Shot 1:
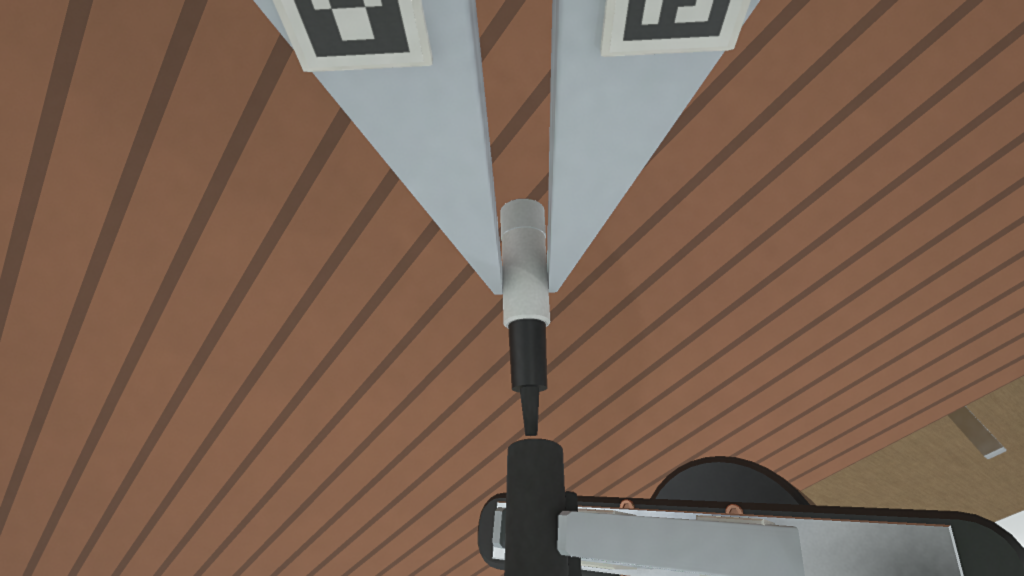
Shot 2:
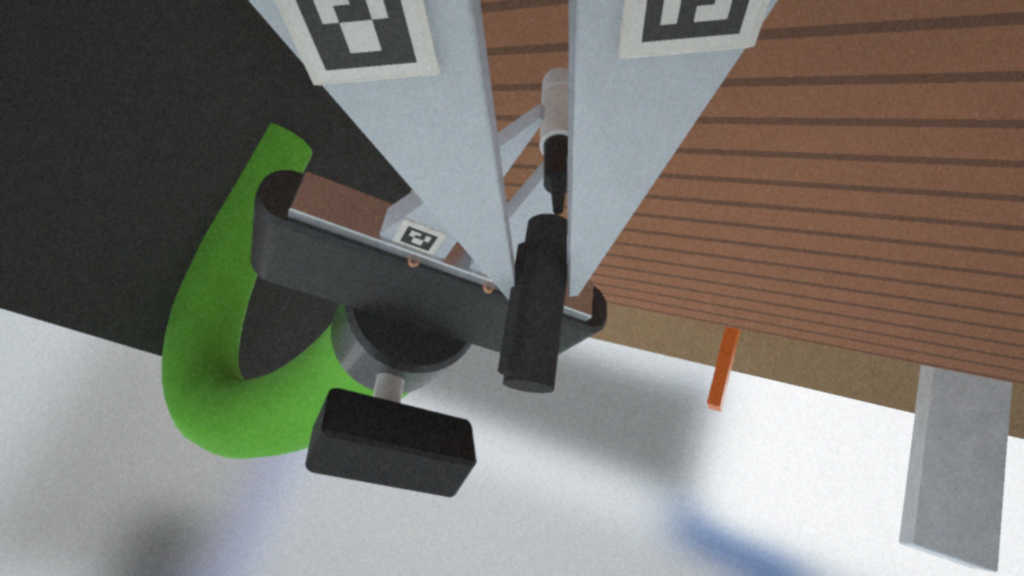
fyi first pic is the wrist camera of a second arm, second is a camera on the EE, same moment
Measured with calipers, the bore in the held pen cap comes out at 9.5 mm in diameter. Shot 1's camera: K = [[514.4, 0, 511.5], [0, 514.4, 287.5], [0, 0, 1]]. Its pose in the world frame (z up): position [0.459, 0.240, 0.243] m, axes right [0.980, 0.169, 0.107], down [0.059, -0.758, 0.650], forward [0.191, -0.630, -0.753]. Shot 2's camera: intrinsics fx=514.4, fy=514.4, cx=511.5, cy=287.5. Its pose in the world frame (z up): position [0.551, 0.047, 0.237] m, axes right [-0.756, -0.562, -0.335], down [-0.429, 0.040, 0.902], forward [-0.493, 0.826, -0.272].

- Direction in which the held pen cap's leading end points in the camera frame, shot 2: [0.15, -0.91, 0.38]
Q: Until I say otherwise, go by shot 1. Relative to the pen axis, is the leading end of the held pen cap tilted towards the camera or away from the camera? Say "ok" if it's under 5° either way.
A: Away
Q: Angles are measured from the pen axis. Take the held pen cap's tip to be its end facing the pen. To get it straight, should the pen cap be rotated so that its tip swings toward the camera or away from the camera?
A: Toward the camera
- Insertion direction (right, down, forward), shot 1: [-0.03, -0.91, 0.41]
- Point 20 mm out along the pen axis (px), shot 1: (535, 538)
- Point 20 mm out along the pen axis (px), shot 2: (556, 272)
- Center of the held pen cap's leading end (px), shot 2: (550, 225)
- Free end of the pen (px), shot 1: (531, 435)
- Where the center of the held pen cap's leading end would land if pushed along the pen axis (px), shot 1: (534, 433)
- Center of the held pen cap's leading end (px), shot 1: (535, 448)
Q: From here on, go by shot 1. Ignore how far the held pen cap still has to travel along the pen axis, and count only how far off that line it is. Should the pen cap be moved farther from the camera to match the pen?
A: Yes
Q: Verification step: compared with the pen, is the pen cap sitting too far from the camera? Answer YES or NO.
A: NO
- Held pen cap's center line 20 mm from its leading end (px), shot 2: (540, 297)
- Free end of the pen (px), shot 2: (558, 210)
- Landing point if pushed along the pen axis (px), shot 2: (550, 216)
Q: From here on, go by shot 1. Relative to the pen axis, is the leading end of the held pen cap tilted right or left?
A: Right
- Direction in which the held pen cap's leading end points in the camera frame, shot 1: [0.02, -0.78, 0.63]
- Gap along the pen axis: 3 mm
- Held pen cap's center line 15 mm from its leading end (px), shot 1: (535, 525)
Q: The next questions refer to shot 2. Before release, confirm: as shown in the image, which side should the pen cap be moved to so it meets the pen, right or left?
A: Right
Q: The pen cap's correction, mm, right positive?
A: 2 mm
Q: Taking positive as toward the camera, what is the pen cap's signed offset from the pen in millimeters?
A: -2 mm
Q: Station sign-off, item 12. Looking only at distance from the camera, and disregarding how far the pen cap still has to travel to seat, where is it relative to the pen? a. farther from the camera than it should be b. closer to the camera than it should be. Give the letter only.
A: a
